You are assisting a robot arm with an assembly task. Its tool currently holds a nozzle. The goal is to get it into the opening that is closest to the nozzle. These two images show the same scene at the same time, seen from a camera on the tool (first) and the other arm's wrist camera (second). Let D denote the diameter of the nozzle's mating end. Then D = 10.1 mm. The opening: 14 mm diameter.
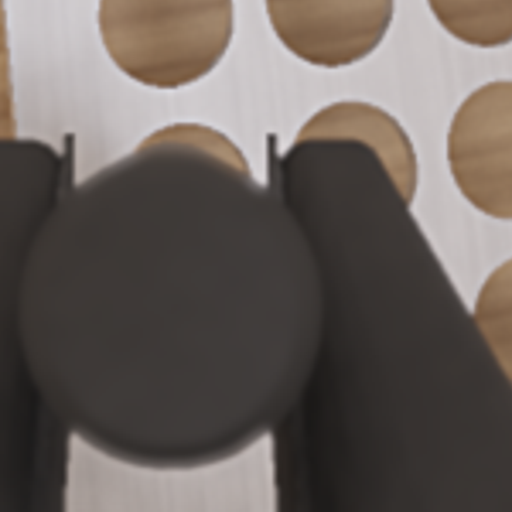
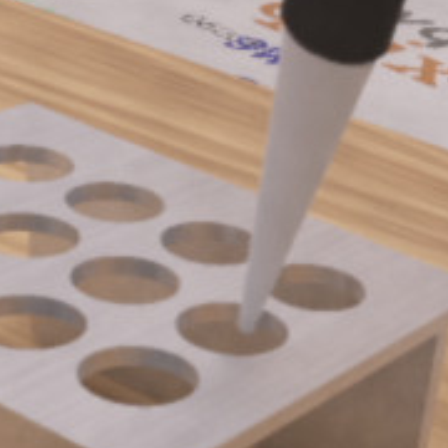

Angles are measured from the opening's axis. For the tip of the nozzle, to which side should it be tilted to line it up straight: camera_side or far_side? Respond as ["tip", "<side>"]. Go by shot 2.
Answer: ["tip", "camera_side"]
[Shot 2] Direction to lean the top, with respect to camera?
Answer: Away from the camera.
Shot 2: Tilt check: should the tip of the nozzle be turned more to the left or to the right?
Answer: right
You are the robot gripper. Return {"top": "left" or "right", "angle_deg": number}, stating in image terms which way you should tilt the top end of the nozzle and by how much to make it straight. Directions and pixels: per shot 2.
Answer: {"top": "left", "angle_deg": 9.7}
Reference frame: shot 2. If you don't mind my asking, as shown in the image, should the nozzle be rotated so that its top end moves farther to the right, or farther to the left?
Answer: Its top end should move 9.7° farther to the left.
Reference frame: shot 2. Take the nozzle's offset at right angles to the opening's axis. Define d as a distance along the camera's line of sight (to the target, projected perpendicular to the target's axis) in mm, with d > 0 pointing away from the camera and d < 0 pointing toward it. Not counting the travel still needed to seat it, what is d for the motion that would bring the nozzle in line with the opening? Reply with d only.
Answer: 1.0
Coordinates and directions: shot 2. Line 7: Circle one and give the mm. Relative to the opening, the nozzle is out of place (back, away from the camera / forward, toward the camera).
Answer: Forward, toward the camera, 1.0 mm
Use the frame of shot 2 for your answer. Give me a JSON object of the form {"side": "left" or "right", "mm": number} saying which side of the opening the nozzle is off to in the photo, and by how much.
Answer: {"side": "right", "mm": 1.6}
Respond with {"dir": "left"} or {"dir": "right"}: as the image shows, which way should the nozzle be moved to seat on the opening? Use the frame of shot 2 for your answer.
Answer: {"dir": "left"}
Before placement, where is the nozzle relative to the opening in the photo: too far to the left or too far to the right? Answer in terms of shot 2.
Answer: It's too far to the right.
